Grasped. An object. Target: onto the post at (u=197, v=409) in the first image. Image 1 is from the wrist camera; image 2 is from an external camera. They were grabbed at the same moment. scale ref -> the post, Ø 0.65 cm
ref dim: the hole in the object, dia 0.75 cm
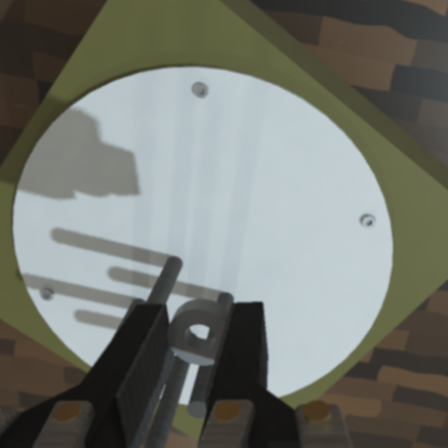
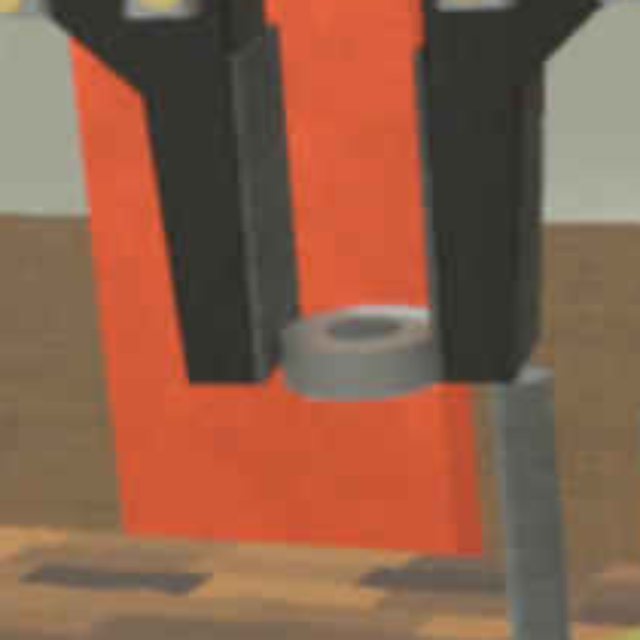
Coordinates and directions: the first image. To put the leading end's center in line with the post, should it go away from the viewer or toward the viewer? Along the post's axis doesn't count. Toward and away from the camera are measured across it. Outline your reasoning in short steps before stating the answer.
The first image: leading end at [204, 326], post at [197, 409]
The second image: leading end at [366, 377], post at [520, 375]
Let g be the gap along the axis, d the offset away from the first image's camera, and s the offset to the right in the first image
s ≈ -4.3 mm
In the first image it looks -18.8 mm out along the axis: 0.72 g + 0.7 d + 0.01 s = -18.8
In the second image it looks 1.0 mm out along the axis: 0.97 g + 0.22 d + 0.13 s = 1.0
Solving: g = 10.0 mm, d = -37.1 mm
Final answer: away

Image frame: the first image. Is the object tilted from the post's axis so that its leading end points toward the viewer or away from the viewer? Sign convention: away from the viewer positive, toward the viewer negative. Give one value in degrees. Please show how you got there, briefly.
Leading end at [204, 326]
10 mm back along its center line: [195, 351]
If it were straight, that would be at [196, 352]
The difference has a component of 0.6 px toward the viewer
At about 3.49 px/mm, that's 0.6 / 3.49 = 0.2 mm
Its tail end leans asin(0.2 / 10) = 1° that way, so its leading end points away from the viewer
Final answer: 1
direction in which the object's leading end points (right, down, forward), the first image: [0.07, -0.32, 0.94]
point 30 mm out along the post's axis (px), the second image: [498, 97]
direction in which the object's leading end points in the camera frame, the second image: [0.06, 0.95, 0.29]
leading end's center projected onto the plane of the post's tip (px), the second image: [376, 478]
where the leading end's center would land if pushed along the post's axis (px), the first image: [211, 302]

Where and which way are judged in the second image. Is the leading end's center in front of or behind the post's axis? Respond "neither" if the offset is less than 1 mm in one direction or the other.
in front

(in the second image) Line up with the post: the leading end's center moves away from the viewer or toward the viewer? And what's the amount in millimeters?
away, 34.1 mm
